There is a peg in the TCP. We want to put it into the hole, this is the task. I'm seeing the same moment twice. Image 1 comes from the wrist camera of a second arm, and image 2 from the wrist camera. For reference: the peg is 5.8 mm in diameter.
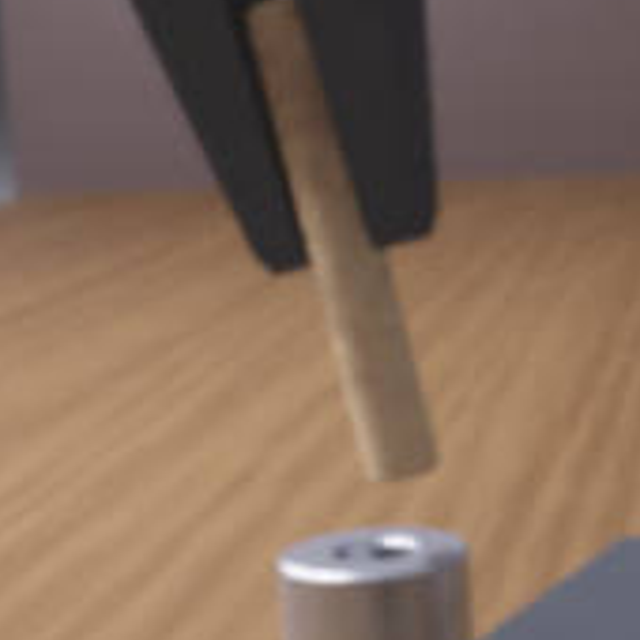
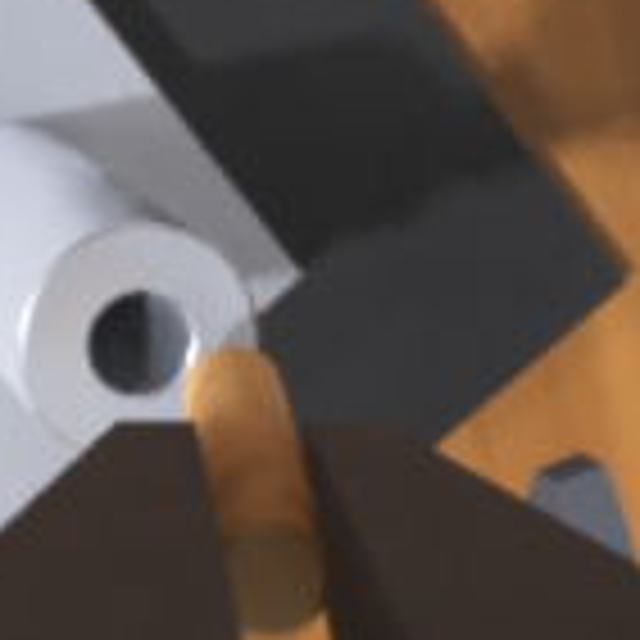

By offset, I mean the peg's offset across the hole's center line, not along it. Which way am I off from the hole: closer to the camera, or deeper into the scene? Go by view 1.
Closer to the camera.
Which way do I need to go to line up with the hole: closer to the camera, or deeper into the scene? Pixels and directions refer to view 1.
Deeper into the scene.
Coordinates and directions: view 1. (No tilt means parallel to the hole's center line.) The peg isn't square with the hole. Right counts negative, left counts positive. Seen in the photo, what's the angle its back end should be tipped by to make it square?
-11°
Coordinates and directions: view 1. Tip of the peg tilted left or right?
Right
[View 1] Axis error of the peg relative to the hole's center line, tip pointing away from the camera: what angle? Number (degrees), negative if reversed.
-6
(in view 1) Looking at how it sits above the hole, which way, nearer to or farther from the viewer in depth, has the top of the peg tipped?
Away from the viewer
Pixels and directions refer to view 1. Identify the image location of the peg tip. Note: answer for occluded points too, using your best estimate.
(406, 476)
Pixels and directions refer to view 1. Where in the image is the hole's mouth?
(374, 549)
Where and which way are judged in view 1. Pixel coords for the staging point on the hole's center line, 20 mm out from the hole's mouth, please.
(360, 306)
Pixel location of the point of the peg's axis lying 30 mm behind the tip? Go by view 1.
(310, 108)
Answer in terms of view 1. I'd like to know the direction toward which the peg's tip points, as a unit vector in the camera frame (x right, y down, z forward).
[0.24, 0.97, 0.07]
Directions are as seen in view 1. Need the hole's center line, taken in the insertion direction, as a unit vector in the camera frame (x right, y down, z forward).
[0.03, 0.99, 0.14]
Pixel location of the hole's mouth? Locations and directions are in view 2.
(140, 344)
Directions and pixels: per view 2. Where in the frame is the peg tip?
(232, 391)
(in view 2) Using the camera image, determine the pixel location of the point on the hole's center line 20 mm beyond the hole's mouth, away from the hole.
(226, 421)
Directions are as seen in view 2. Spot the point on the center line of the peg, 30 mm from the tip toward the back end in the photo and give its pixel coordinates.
(260, 530)
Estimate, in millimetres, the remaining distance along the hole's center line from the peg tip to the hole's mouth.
6.6 mm
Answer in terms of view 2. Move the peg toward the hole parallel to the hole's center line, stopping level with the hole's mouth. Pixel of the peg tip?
(204, 367)
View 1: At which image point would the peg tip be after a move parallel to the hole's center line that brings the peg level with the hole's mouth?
(411, 557)
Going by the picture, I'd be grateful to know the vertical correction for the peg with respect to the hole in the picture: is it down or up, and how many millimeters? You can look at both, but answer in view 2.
Up, 1.6 mm
